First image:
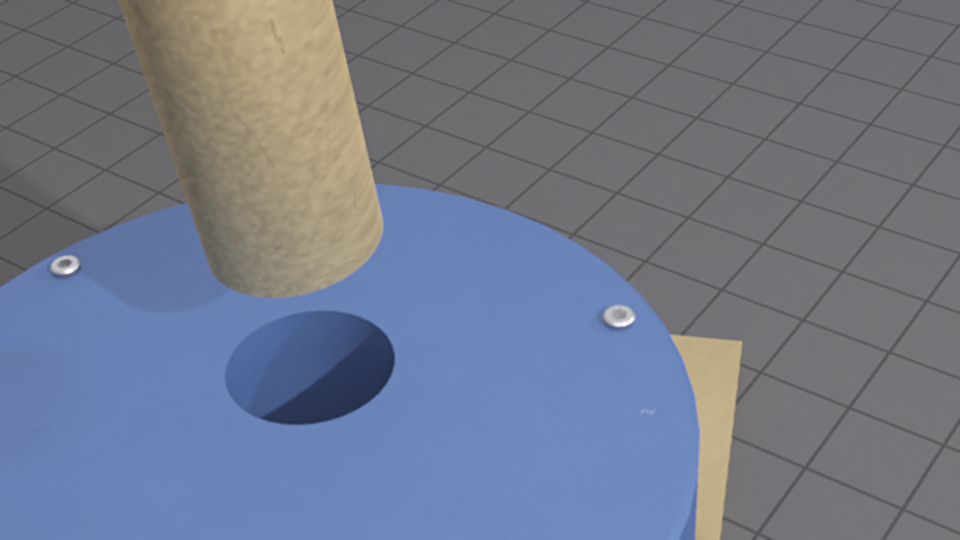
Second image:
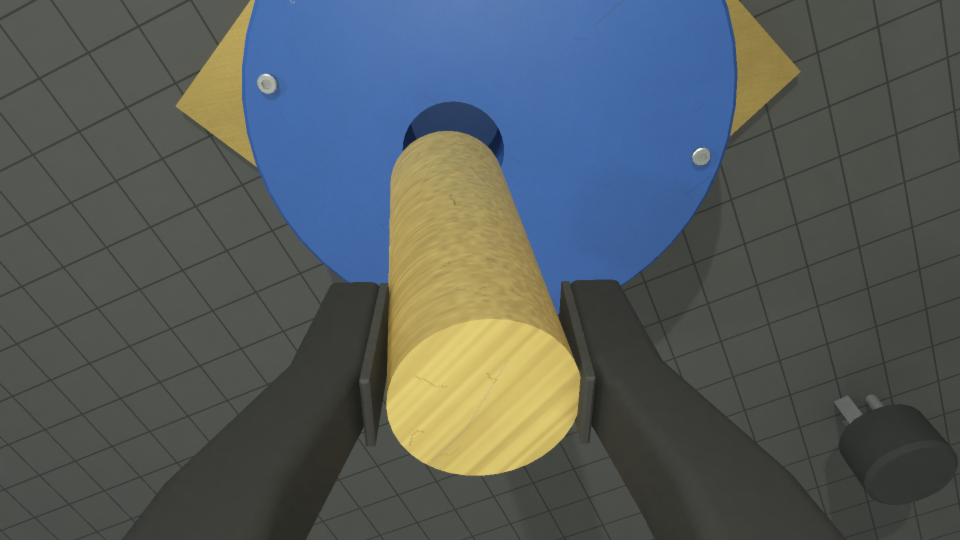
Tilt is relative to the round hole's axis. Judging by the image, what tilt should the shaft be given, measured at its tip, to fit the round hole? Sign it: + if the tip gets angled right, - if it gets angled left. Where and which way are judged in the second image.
5°

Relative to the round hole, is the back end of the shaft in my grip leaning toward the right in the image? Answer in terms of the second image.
Yes

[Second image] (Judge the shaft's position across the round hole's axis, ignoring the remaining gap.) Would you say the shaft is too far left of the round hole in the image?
Yes

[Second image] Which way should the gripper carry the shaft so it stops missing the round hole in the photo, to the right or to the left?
It should carry it to the right.
